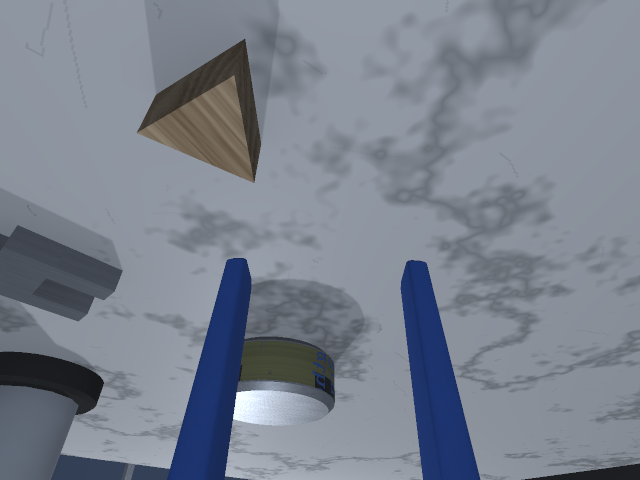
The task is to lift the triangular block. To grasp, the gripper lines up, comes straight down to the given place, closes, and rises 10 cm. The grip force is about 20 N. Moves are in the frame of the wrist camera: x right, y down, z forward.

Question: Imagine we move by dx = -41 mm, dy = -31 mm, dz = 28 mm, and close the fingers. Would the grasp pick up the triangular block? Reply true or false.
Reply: false
